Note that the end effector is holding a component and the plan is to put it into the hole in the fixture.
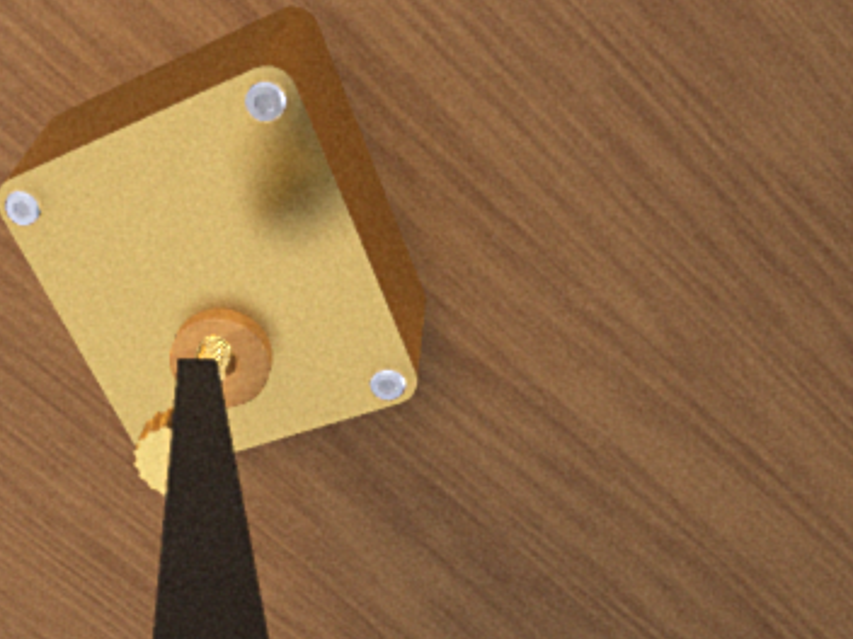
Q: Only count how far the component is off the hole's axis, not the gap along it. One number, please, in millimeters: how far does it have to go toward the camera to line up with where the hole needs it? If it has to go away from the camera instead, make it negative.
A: -18.0 mm
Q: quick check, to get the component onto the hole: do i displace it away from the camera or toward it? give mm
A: away from the camera, 18.0 mm
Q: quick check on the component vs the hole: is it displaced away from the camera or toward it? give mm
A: toward the camera, 18.0 mm
